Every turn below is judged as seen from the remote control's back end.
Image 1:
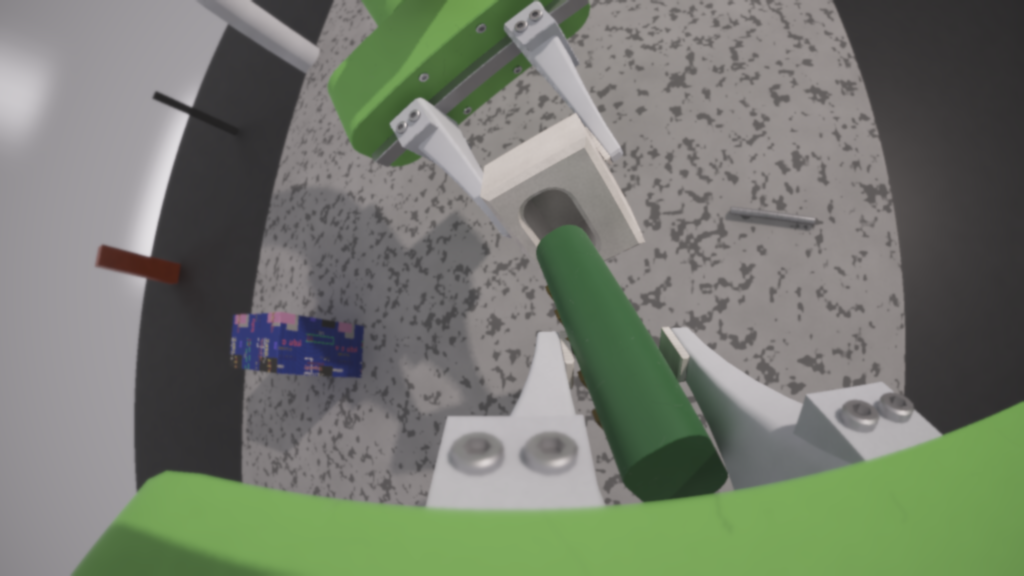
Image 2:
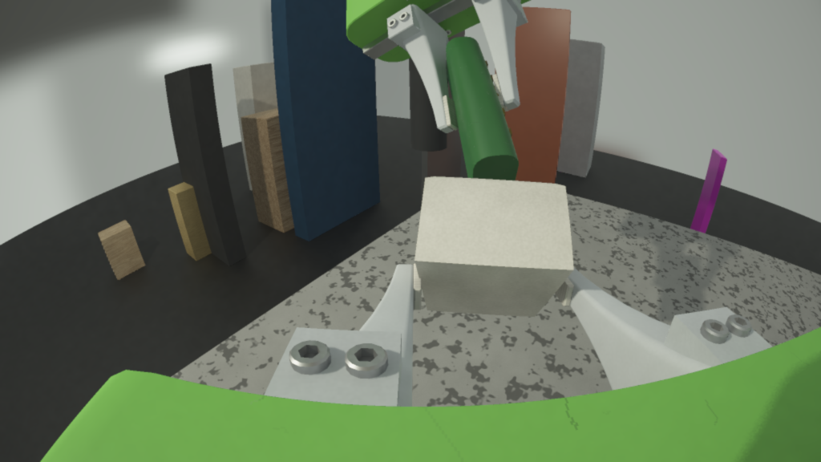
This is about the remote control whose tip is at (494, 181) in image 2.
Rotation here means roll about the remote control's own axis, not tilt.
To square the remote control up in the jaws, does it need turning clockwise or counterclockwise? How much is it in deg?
32° clockwise
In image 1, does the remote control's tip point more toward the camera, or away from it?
away
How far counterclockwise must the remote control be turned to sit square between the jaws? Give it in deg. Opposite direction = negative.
-32
